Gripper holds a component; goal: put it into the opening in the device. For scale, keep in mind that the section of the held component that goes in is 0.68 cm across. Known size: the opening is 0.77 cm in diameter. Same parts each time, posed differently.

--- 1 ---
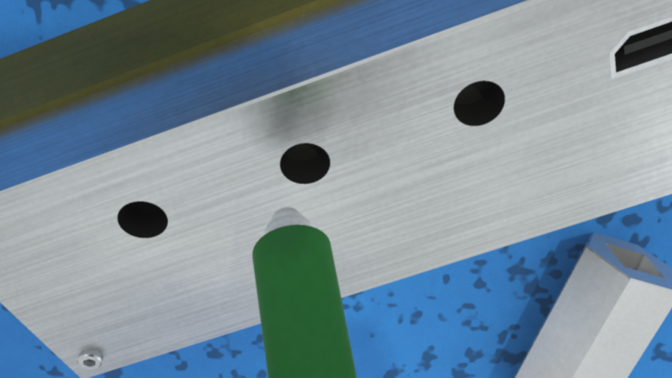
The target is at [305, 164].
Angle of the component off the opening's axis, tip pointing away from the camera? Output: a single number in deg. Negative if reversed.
-6.5
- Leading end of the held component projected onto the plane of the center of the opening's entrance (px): [283, 171]

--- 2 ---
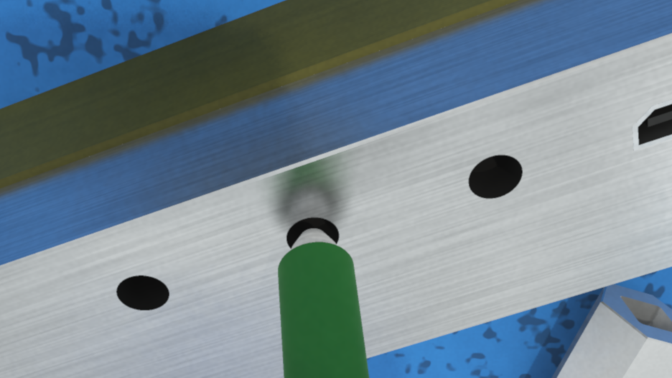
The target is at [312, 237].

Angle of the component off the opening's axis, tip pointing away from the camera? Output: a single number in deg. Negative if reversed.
0.0
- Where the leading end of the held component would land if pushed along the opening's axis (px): [312, 237]

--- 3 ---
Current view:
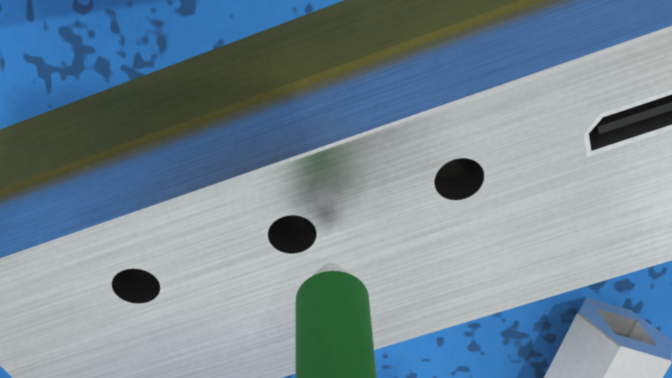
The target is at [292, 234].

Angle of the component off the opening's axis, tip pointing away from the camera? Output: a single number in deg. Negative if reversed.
+5.0
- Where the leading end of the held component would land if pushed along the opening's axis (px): [328, 244]

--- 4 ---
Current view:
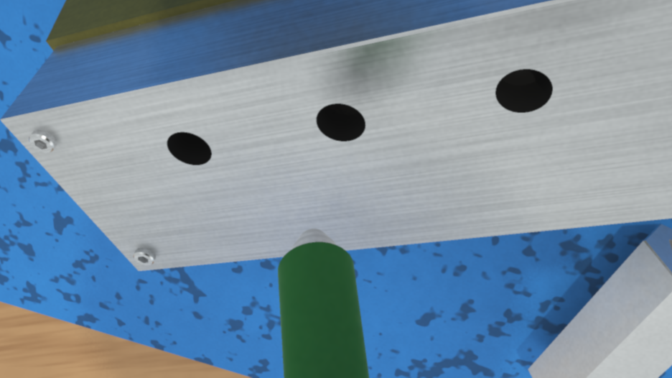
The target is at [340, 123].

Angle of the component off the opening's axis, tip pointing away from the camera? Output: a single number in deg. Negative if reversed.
+11.6
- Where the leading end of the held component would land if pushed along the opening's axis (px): [331, 157]

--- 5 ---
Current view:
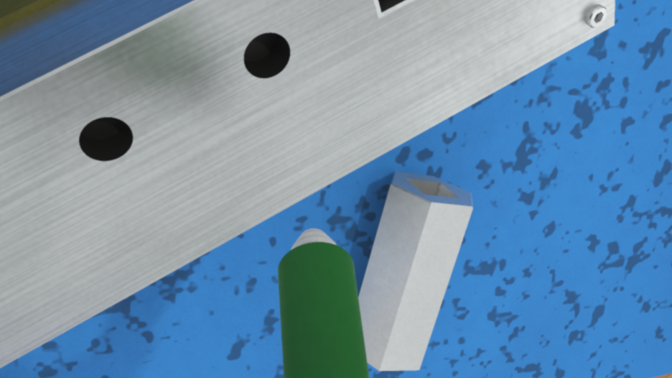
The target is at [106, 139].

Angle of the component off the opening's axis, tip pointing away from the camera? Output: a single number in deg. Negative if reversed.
+4.9
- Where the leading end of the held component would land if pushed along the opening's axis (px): [259, 152]
